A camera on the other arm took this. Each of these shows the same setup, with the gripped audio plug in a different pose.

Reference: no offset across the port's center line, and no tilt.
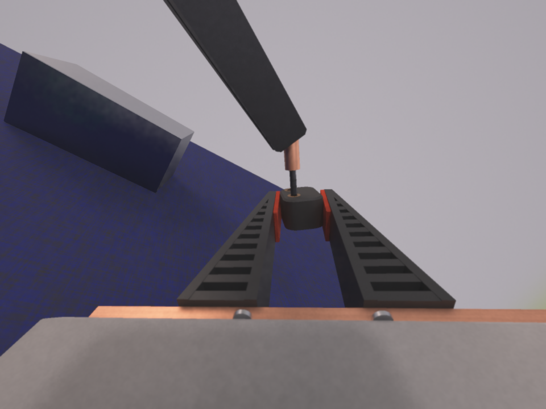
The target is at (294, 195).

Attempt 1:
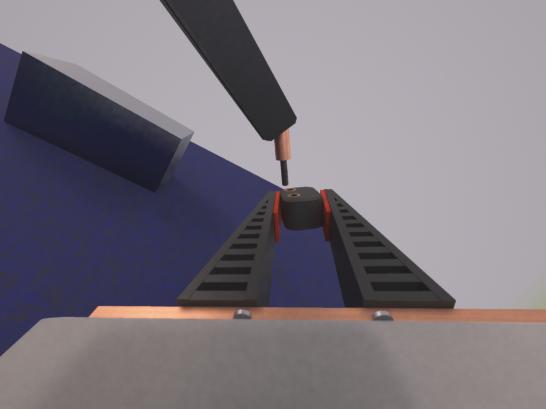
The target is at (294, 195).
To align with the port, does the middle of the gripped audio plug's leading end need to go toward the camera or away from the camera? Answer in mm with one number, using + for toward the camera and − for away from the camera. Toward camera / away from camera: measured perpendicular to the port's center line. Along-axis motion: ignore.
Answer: 0.5
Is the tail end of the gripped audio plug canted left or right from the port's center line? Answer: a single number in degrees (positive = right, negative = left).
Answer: -1
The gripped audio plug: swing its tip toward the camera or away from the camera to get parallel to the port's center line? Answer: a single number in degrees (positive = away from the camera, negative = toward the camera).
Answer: -2
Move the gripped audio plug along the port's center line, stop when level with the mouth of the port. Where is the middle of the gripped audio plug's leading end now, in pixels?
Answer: (286, 195)
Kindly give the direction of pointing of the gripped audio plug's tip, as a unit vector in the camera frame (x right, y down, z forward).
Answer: [0.09, 0.94, 0.32]

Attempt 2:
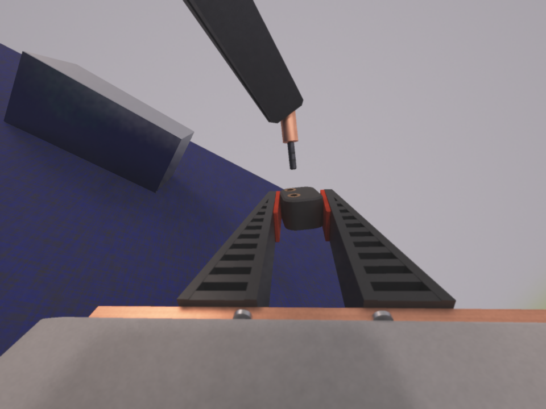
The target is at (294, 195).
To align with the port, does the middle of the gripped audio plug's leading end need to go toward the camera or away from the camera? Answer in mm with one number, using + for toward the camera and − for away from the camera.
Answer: -2.7
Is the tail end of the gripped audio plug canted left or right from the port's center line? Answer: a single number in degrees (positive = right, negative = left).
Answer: -3
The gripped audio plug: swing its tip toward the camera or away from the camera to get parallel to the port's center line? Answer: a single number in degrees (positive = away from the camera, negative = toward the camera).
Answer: 11
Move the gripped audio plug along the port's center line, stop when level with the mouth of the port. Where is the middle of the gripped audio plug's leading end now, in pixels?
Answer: (294, 196)
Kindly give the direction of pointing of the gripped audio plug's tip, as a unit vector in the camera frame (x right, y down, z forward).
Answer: [0.11, 0.99, 0.10]

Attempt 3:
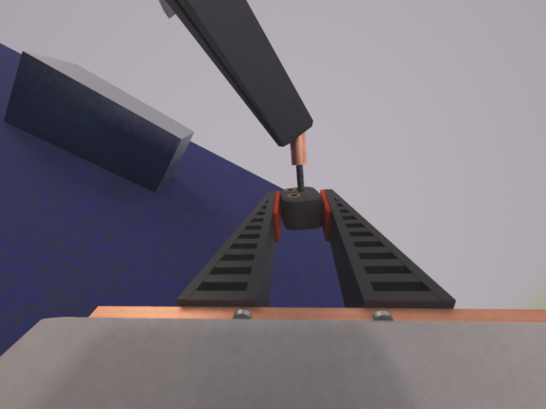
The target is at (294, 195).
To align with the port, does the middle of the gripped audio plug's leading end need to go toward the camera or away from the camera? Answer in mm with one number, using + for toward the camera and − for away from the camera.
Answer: -3.0
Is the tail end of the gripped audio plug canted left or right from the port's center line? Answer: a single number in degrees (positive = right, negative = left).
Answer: -1
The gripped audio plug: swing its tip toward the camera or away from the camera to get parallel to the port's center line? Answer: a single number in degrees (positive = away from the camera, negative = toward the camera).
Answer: 5
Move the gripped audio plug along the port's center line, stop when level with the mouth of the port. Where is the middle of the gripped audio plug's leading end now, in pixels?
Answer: (301, 196)
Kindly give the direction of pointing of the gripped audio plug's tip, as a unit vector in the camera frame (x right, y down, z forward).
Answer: [0.09, 0.97, 0.21]

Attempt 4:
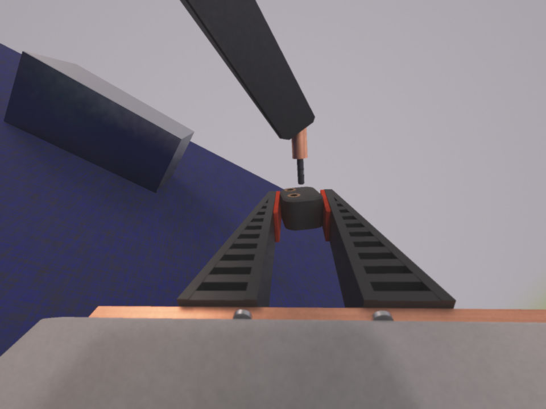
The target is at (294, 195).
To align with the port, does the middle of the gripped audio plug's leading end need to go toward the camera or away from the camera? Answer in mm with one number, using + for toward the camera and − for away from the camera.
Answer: 1.9
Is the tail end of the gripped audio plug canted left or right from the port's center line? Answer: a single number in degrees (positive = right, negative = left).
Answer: 0
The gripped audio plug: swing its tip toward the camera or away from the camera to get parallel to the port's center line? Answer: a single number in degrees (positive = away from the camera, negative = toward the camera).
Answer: 0
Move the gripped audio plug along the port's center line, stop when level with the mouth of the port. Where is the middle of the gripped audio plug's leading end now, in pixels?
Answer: (301, 193)
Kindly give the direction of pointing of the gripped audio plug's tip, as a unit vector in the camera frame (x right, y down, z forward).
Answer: [0.08, 0.95, 0.29]

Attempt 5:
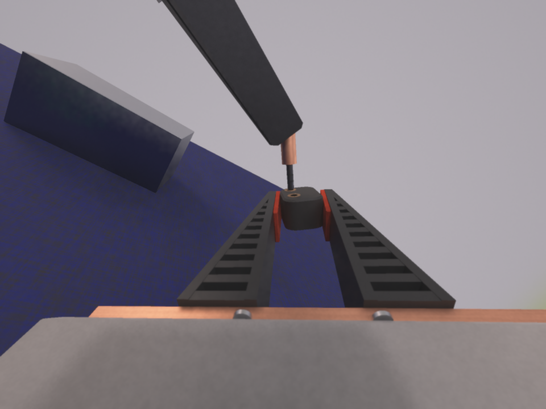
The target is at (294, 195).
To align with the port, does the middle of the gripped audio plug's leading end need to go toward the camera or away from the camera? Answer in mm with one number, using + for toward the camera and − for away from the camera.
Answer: 2.4
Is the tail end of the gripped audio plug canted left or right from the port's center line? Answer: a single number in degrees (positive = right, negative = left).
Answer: 0
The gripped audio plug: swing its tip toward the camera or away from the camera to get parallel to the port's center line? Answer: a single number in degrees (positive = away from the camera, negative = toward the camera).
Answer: 0
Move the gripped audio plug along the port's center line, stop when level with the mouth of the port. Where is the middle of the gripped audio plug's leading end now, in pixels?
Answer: (291, 194)
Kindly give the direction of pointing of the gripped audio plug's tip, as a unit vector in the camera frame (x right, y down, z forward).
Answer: [0.08, 0.95, 0.29]

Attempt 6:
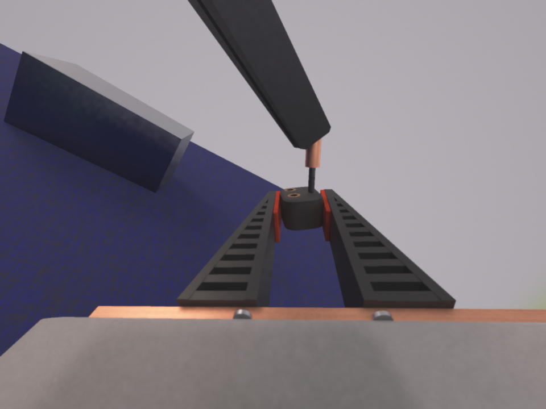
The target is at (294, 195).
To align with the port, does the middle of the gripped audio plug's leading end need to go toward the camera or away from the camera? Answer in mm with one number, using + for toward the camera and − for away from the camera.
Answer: 3.7
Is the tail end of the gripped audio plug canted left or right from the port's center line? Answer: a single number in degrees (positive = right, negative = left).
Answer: 5
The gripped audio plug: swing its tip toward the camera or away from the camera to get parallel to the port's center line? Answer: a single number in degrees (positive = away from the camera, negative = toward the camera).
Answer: 1
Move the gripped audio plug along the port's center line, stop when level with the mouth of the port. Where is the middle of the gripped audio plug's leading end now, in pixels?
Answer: (311, 192)
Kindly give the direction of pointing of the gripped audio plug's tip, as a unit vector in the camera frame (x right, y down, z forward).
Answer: [-0.01, 0.96, 0.28]
